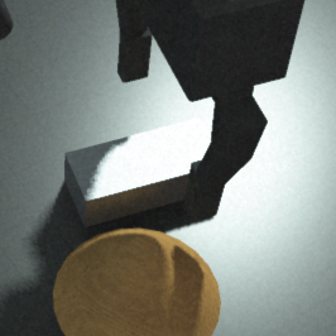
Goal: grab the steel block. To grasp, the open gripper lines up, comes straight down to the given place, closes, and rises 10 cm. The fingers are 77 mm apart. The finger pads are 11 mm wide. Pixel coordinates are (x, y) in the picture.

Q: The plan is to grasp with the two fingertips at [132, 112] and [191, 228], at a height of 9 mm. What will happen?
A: It's held firmly, and lifts cleanly.
